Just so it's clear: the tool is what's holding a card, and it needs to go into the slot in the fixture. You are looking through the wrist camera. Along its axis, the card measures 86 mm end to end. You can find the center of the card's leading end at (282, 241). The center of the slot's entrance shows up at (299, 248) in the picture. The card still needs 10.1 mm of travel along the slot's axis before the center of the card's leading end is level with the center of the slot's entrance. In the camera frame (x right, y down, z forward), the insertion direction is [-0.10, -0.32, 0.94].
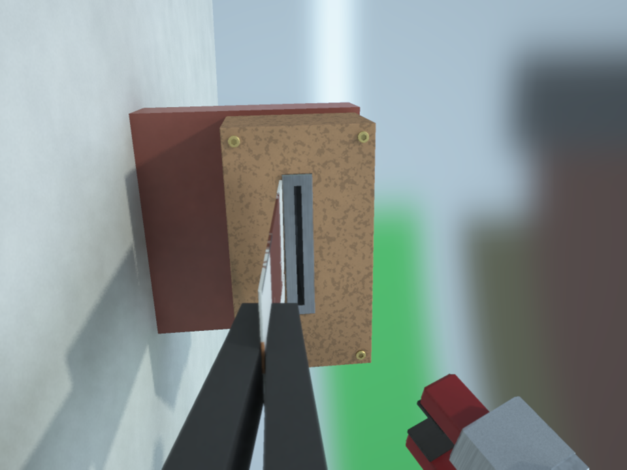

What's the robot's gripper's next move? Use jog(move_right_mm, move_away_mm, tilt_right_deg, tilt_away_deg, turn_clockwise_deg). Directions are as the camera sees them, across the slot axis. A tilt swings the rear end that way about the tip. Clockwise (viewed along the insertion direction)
jog(6.7, 8.0, 7, -5, -1)
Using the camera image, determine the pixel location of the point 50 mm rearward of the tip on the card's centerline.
(273, 306)
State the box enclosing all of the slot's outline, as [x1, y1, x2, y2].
[293, 185, 304, 305]
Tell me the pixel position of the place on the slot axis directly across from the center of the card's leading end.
(301, 256)
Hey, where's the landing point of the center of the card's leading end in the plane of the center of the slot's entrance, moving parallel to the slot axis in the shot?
(281, 234)
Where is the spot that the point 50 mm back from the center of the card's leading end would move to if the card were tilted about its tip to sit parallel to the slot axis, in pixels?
(289, 292)
